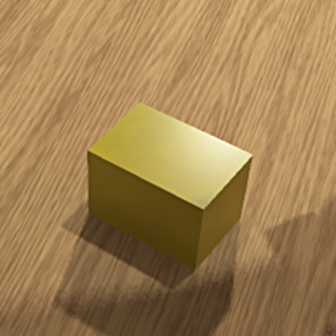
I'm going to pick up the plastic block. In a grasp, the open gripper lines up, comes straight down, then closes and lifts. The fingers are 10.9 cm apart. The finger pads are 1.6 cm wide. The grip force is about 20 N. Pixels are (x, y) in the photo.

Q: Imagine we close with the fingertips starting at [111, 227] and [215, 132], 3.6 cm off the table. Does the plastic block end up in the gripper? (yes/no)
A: yes
